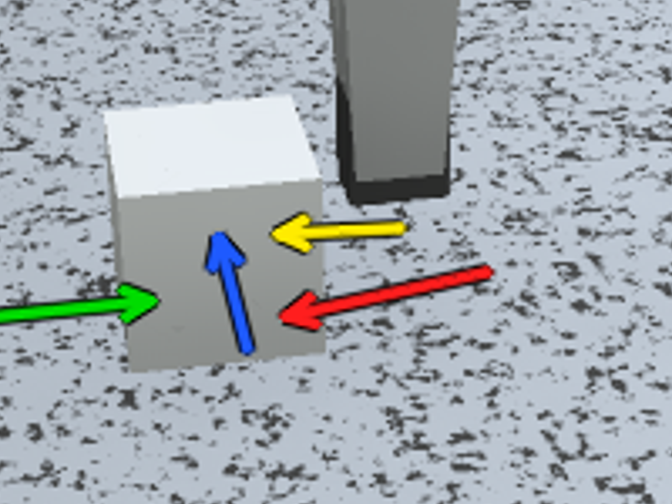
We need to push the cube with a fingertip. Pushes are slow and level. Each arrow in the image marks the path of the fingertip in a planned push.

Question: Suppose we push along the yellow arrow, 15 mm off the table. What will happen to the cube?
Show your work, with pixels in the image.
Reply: The push goes from (400, 228) to (278, 234).
In the image, it goes mostly left.
The center of mass is at (212, 230). Projected to the push's height, it's at (213, 239).
The push's line passes through the center of mass.
Pushing left, through the center of mass, slides it with almost no turn.
Answer: It slides along with almost no turn.
